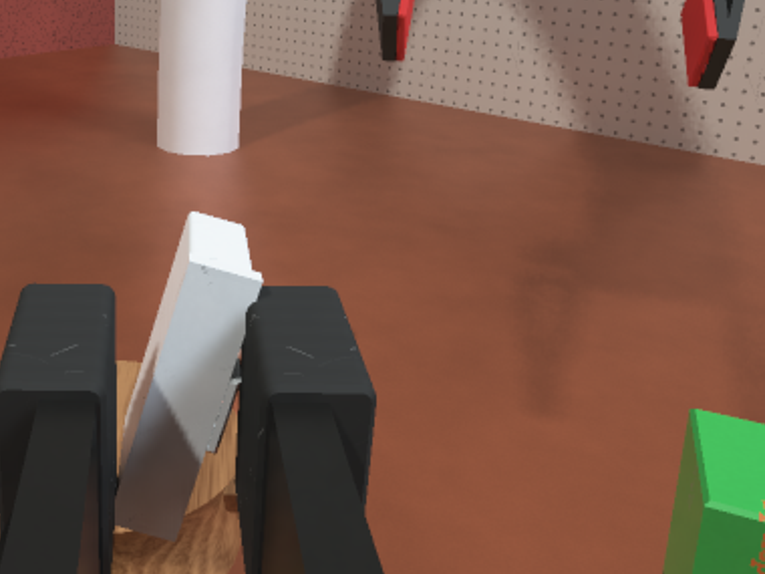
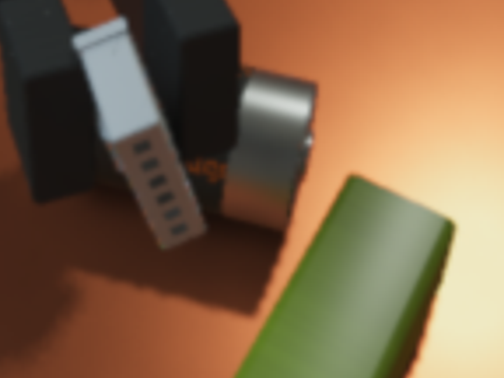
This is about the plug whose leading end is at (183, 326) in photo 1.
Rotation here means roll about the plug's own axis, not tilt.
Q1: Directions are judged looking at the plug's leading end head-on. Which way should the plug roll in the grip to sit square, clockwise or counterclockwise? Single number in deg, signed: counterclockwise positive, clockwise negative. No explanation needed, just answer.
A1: -15
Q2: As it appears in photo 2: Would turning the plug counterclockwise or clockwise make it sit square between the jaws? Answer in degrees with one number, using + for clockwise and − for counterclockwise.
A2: 15
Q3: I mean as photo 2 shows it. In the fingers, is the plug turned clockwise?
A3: no
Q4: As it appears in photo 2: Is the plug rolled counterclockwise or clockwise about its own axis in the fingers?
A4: counterclockwise
